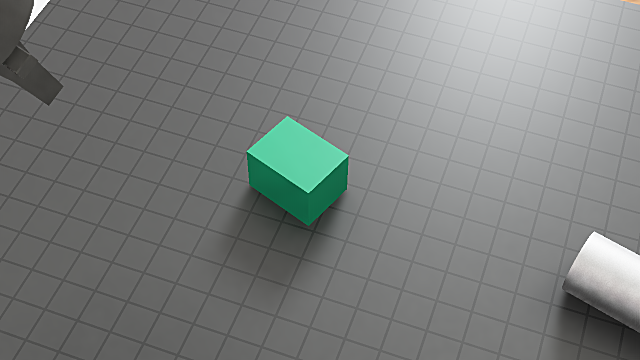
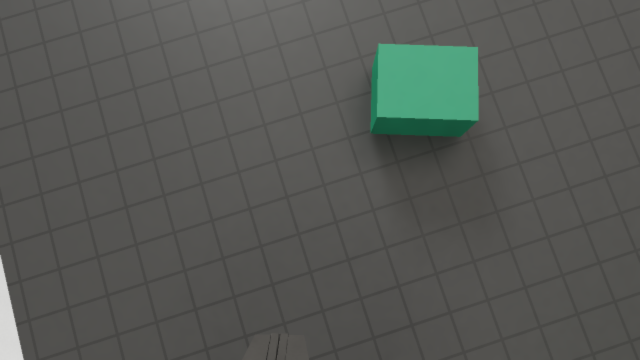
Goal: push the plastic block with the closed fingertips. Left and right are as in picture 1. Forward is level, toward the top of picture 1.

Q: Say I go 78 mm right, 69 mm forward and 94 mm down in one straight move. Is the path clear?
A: Yes
